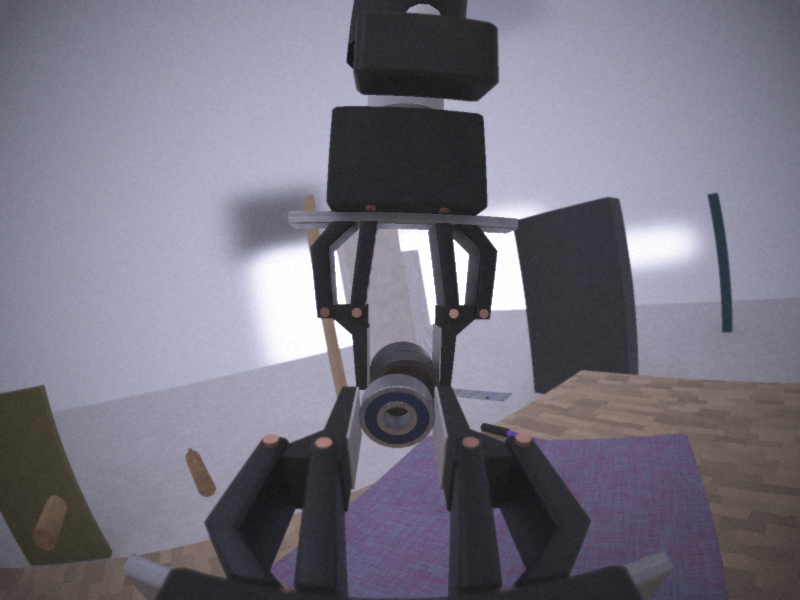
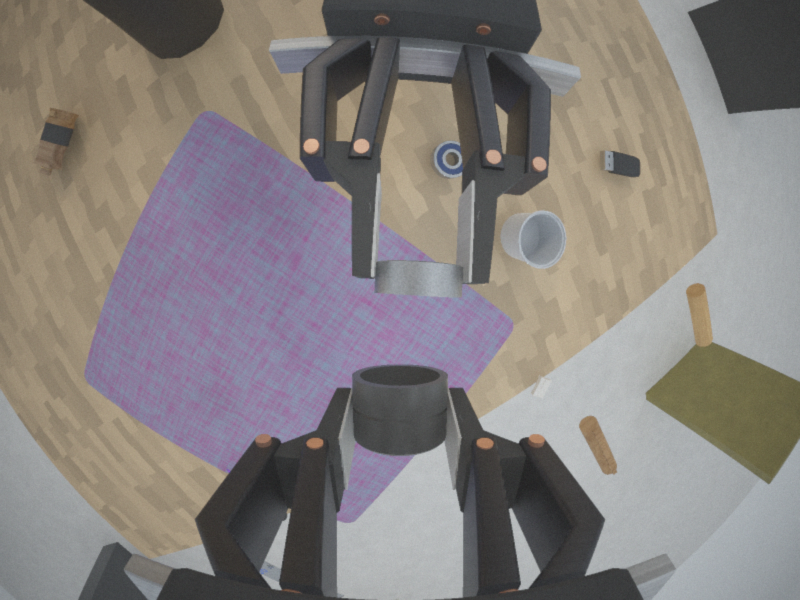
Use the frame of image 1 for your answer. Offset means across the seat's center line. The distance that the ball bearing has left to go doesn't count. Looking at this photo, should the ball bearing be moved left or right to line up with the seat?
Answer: It should be moved right.

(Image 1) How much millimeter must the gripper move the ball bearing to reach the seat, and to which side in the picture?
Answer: 4 mm to the right

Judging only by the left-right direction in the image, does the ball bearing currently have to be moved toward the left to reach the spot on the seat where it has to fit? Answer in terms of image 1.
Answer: No

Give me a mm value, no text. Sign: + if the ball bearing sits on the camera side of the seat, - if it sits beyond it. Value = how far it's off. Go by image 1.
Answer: 11

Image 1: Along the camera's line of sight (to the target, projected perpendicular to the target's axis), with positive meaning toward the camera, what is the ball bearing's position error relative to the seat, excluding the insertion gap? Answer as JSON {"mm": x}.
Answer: {"mm": 11}

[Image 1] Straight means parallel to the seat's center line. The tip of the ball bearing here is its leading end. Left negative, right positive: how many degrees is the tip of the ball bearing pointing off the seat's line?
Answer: 3°
